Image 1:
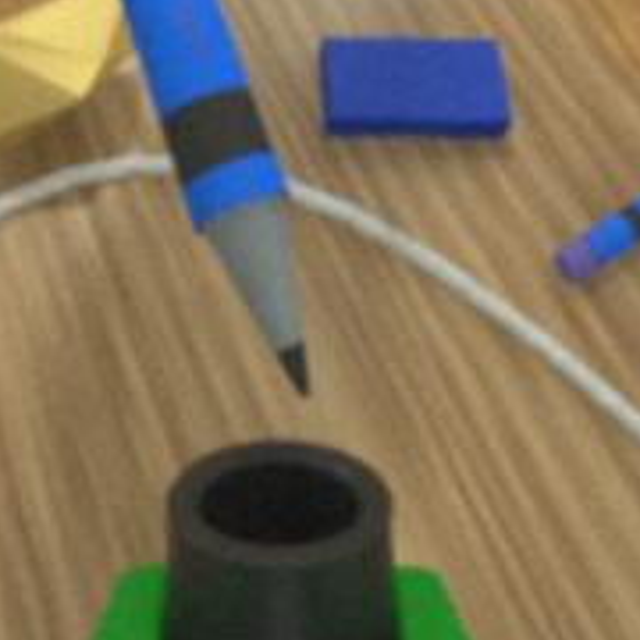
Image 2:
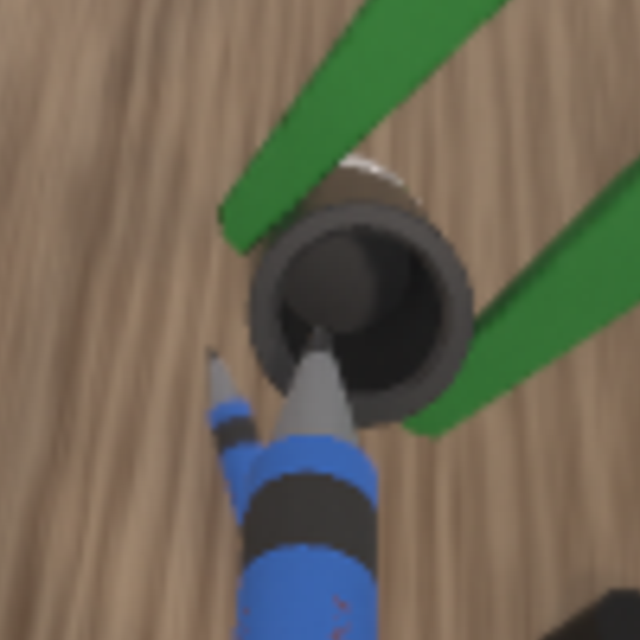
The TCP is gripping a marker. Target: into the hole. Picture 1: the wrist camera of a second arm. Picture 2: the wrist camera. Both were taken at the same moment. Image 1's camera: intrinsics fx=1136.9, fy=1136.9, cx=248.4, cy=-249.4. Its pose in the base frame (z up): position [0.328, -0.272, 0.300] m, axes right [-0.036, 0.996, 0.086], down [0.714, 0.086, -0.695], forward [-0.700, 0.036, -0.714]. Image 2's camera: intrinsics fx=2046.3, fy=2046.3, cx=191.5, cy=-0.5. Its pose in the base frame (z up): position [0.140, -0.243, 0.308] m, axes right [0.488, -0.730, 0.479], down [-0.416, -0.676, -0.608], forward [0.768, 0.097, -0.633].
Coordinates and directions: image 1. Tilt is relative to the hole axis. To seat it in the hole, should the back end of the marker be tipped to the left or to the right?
right

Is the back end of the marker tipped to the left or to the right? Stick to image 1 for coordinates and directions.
left

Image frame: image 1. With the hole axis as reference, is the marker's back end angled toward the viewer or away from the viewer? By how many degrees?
Away, 26.5°

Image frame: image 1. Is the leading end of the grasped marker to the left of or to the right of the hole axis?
Right

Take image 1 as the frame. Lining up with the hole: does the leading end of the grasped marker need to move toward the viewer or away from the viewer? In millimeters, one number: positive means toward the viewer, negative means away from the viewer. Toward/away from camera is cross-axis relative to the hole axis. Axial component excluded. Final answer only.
3.5
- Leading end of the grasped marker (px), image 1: (306, 396)
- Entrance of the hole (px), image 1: (278, 493)
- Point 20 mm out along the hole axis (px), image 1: (276, 296)
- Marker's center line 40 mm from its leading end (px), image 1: (189, 59)
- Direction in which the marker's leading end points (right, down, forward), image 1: [0.35, 0.78, -0.52]
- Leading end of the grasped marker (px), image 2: (319, 330)
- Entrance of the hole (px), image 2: (361, 315)
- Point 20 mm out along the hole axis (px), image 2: (373, 350)
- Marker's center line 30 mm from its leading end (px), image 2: (309, 562)
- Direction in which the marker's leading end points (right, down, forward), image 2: [0.08, -0.55, 0.83]
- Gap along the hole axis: 8.2 mm
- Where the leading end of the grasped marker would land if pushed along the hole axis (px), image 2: (316, 317)
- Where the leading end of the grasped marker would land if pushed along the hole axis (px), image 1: (307, 476)
